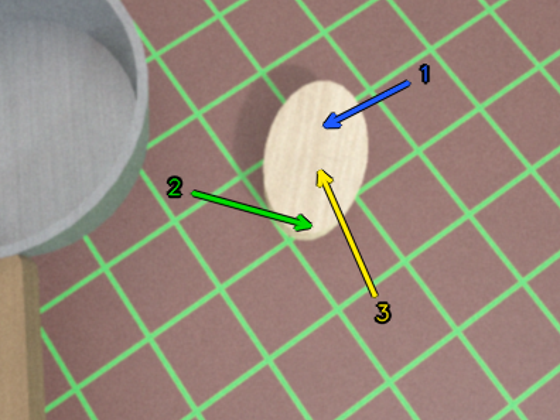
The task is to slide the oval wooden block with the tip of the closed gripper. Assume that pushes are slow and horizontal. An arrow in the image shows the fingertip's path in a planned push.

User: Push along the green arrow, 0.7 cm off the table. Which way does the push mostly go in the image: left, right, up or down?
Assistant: right

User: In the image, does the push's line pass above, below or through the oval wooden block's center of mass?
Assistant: Below it

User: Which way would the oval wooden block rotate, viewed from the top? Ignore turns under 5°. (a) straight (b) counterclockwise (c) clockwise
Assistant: b
